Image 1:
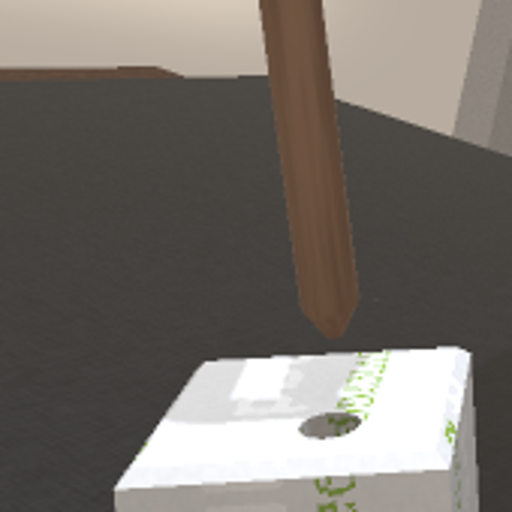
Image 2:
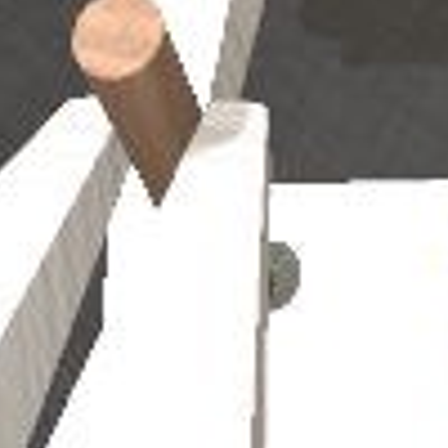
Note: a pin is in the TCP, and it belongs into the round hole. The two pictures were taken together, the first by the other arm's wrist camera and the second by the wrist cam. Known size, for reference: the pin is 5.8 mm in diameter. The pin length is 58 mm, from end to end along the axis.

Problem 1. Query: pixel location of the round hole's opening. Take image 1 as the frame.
[330, 425]
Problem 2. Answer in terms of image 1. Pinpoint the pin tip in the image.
[334, 334]
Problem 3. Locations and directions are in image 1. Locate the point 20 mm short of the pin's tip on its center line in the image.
[309, 145]
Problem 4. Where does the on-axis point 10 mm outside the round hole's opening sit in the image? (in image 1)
[323, 327]
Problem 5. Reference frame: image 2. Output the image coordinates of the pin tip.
[245, 302]
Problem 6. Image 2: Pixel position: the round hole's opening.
[268, 276]
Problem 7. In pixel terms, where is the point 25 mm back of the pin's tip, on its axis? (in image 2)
[199, 205]
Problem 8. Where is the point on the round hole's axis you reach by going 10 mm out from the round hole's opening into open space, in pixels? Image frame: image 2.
[247, 252]
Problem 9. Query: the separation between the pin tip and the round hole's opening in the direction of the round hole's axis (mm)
7.9
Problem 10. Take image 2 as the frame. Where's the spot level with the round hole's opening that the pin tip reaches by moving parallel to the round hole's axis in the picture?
[262, 319]
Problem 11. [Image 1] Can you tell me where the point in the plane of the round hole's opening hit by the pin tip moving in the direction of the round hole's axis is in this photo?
[339, 409]
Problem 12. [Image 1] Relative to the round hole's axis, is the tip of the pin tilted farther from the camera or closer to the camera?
farther
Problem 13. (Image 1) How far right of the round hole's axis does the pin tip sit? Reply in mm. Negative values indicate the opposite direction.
1.0
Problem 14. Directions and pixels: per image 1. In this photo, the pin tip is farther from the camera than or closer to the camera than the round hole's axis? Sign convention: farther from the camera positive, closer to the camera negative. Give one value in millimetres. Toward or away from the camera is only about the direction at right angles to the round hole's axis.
3.4
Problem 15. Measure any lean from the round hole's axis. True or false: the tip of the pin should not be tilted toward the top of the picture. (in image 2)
False
